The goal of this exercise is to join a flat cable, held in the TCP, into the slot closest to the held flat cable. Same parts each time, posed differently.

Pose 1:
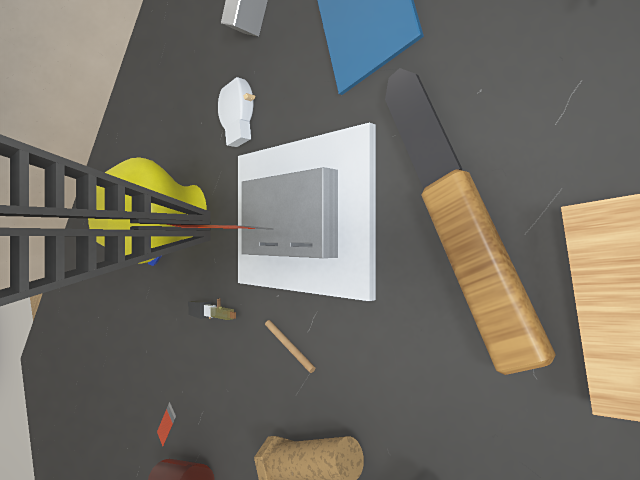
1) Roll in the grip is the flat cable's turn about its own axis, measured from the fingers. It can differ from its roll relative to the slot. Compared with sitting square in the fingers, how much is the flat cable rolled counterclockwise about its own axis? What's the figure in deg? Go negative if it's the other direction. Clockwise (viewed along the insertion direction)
-6
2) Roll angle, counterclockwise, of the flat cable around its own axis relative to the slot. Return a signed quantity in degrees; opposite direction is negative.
-6
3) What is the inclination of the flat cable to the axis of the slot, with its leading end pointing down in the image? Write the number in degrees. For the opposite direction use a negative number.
0
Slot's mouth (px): [300, 244]
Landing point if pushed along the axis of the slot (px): [302, 228]
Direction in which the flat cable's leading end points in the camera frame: [0.70, 0.00, 0.71]

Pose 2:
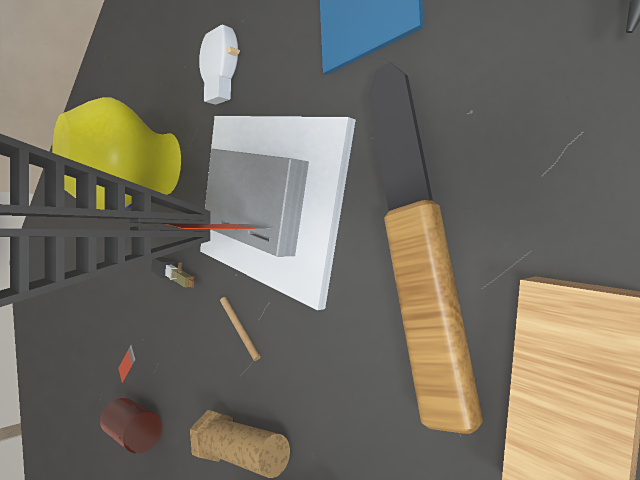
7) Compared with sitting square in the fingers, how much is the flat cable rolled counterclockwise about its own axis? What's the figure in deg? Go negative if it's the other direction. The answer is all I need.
-8
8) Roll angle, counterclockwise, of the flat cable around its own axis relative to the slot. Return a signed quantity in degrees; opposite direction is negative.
4
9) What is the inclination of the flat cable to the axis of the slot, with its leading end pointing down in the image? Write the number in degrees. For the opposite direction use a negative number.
-1
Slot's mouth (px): [258, 235]
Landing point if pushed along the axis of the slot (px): [265, 226]
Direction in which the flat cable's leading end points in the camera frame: [0.71, -0.01, 0.70]

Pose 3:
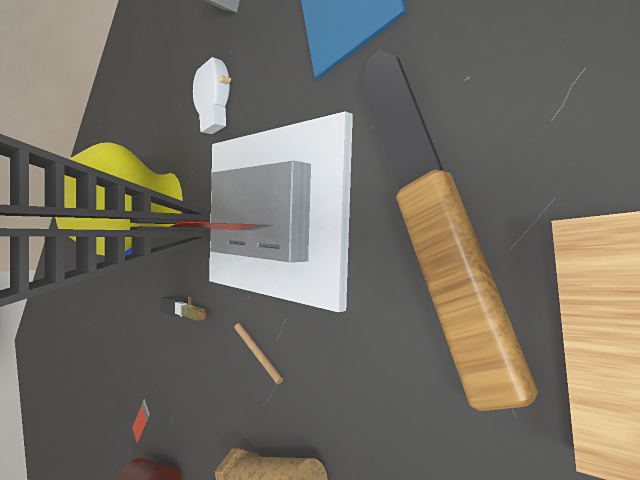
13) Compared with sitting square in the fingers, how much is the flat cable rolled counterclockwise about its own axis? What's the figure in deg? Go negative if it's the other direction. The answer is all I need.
8
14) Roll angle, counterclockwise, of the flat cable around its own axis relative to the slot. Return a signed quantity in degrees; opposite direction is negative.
10
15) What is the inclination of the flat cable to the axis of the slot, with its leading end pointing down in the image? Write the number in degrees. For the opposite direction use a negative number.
0
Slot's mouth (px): [268, 245]
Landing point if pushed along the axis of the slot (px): [265, 227]
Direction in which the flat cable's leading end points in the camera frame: [0.72, 0.00, 0.70]

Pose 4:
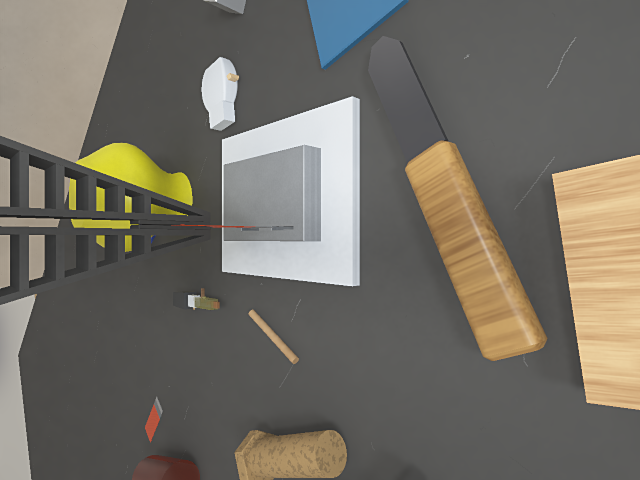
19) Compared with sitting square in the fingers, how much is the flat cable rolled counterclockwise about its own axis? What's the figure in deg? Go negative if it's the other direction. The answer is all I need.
0
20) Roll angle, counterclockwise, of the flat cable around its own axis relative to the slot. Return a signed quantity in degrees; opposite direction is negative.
0
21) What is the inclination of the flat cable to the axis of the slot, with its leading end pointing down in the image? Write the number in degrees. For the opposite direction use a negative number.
0
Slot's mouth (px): [282, 228]
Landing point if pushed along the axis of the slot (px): [282, 228]
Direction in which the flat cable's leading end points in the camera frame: [0.71, 0.00, 0.70]

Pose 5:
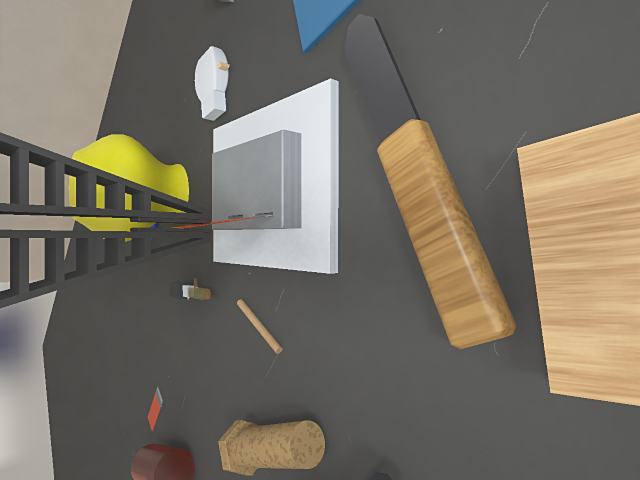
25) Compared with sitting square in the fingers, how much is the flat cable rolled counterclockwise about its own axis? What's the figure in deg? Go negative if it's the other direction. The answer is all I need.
0
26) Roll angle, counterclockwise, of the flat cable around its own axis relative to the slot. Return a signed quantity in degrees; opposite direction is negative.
0
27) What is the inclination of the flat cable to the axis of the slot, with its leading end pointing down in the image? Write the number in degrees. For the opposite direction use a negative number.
-8
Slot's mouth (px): [262, 215]
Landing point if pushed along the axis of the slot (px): [267, 216]
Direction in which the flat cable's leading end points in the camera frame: [0.69, -0.15, 0.71]

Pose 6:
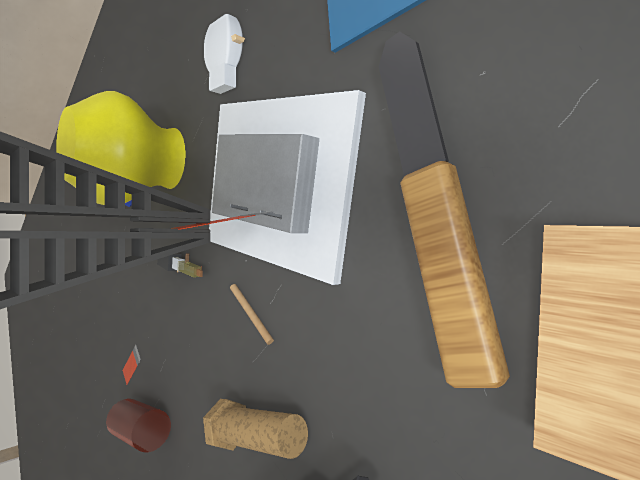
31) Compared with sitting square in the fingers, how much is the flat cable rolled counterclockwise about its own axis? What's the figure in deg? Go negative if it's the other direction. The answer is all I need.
0
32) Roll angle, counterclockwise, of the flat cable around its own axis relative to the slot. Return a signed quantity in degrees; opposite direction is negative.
10
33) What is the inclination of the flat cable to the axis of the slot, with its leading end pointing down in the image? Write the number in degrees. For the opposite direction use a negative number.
-11
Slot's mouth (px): [270, 214]
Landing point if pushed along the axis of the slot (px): [274, 213]
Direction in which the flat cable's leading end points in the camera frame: [0.74, -0.19, 0.65]

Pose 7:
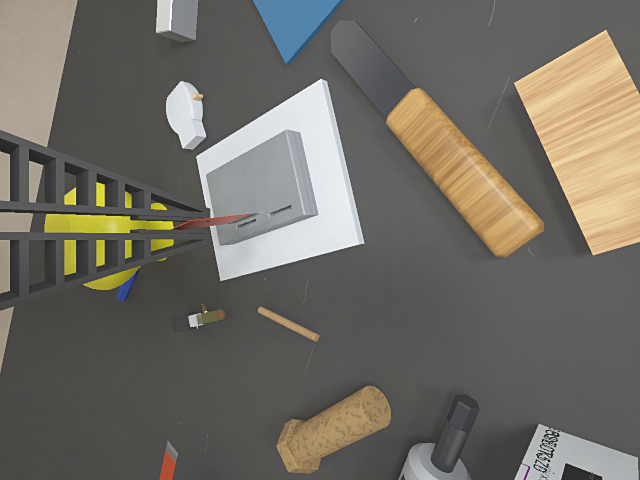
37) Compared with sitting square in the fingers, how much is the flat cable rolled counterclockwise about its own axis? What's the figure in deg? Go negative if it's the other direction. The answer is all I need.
16
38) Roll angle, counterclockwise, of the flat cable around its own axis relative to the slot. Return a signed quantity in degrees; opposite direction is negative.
2
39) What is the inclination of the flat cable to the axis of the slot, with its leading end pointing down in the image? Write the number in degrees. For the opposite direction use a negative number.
-3
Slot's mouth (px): [279, 211]
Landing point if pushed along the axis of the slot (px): [280, 216]
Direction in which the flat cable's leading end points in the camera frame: [0.51, -0.12, 0.85]

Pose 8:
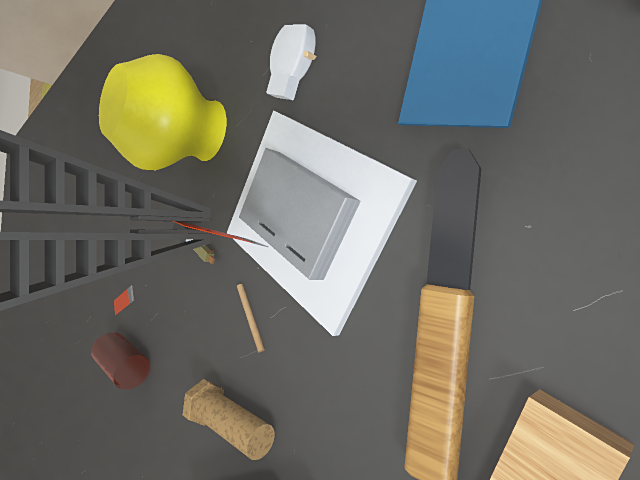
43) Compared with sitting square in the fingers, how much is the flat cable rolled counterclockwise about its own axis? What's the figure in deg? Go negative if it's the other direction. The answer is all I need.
-14
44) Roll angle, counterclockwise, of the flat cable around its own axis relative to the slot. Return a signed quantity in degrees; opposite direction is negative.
15
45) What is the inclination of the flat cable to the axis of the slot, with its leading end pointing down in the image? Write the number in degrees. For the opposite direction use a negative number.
7
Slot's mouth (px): [294, 252]
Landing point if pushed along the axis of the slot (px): [292, 246]
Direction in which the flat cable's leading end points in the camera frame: [0.62, 0.20, 0.76]
